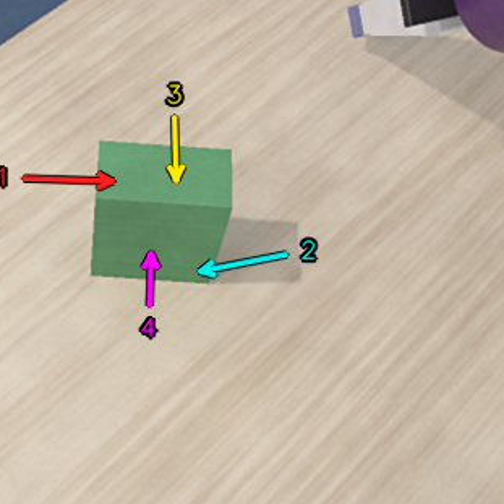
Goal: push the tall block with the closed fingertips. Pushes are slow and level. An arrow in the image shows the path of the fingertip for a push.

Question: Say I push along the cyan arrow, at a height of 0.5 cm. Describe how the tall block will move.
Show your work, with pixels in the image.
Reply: The push goes from (285, 254) to (200, 271).
In the image, it goes mostly left.
The center of mass is at (157, 216). Projected to the push's height, it's at (151, 248).
The push's line passes below the center of mass.
Pushing left, below the center of mass, turns it clockwise.
Answer: It slides, and turns clockwise by about 10° (seen from above).
